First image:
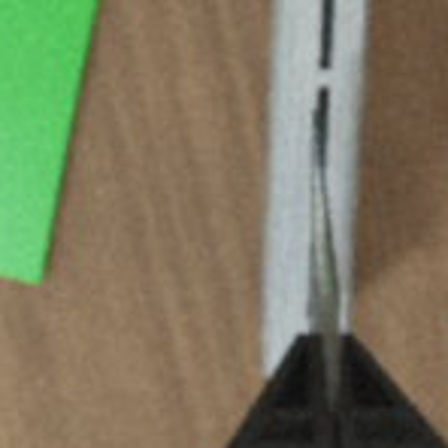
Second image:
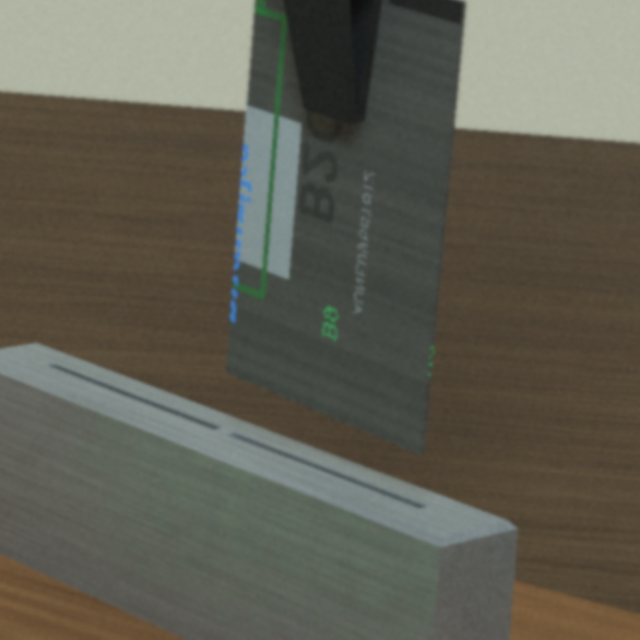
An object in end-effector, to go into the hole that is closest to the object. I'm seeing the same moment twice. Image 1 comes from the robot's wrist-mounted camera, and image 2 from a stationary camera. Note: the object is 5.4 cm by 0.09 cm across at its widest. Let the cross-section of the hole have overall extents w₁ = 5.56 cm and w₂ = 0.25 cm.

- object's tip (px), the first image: (311, 228)
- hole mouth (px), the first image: (318, 208)
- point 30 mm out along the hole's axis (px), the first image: (329, 257)
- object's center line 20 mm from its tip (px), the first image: (315, 269)
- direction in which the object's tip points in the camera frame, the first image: [0.00, -0.34, 0.94]
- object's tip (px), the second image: (321, 412)
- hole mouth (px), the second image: (324, 468)
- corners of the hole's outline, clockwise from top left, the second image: (226, 433), (236, 431), (429, 505), (419, 507)
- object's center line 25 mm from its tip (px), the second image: (332, 287)
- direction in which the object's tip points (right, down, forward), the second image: [-0.09, 0.97, 0.24]
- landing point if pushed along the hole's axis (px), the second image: (318, 471)
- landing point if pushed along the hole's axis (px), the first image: (308, 210)
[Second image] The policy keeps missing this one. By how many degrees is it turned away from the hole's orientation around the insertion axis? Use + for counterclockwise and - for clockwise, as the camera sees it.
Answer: 2°
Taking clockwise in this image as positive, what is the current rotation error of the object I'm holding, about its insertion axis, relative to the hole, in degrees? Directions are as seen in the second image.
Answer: -2°
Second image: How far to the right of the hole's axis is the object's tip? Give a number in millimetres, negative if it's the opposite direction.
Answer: -1.2
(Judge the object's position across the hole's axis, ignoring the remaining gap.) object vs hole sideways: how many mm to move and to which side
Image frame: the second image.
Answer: 1.2 mm, right
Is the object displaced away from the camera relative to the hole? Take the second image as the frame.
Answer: No
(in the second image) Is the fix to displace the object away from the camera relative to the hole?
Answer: Yes
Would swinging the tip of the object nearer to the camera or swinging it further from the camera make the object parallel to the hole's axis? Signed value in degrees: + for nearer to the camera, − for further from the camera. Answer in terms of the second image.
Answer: 3
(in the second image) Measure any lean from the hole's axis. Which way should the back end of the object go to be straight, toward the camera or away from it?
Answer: Away from the camera, by 3°.
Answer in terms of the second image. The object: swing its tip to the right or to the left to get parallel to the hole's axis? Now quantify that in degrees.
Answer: 1° right
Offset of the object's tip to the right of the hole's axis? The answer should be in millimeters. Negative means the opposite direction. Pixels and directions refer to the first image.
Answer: -2.3
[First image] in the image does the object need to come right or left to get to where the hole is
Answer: right
